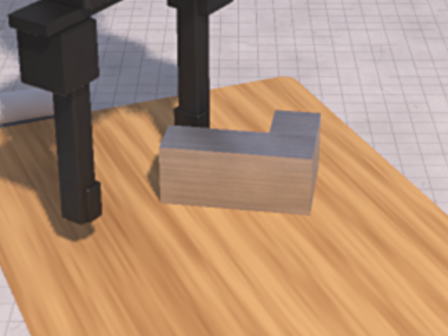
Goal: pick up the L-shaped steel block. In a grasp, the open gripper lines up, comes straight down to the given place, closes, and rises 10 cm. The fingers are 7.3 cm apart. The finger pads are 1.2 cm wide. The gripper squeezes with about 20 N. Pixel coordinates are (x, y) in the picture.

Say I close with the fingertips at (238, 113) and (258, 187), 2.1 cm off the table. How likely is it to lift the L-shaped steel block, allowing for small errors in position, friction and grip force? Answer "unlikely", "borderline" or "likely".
likely
